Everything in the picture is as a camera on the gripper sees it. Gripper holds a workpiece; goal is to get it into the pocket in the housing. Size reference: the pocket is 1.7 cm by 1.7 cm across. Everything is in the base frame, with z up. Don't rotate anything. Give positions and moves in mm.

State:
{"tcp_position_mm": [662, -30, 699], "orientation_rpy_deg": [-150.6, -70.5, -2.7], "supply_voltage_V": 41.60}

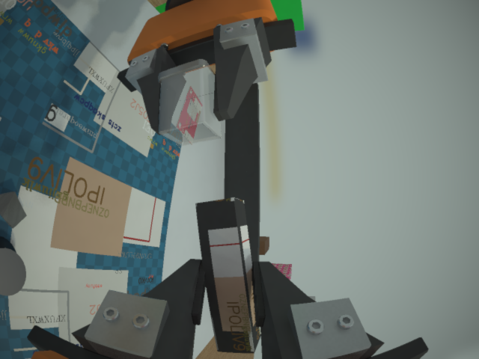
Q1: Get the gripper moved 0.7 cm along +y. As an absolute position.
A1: [662, -23, 699]
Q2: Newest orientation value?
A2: [-150.6, -70.5, -2.7]
